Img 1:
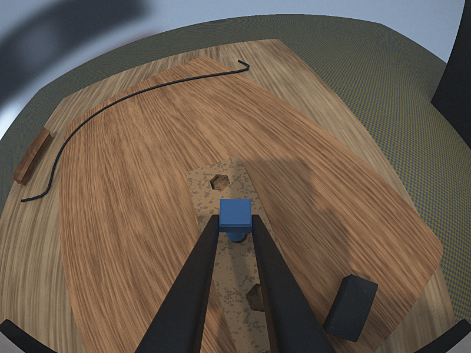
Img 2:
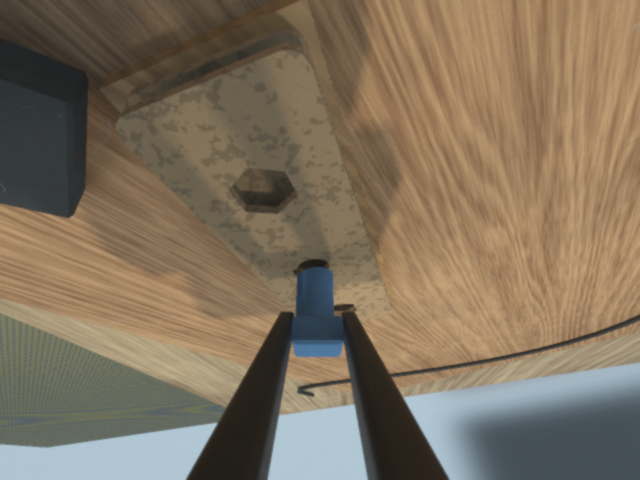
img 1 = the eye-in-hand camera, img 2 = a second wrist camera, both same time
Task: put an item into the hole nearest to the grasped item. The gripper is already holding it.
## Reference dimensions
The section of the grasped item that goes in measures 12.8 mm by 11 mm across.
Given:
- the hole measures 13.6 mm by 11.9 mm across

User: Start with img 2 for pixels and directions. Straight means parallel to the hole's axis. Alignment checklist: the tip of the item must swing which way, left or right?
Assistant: left
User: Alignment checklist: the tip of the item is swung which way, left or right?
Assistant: right
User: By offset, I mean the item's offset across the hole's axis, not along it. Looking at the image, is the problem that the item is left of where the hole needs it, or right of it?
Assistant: It's right of it.
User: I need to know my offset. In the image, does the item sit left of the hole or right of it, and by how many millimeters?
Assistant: Right of it, 1 mm
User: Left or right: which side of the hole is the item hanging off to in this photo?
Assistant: right
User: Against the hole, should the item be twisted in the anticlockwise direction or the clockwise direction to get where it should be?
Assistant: anticlockwise
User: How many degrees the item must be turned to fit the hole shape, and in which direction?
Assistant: 18° counterclockwise
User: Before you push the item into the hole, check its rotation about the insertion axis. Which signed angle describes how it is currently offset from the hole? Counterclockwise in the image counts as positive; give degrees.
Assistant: -18°
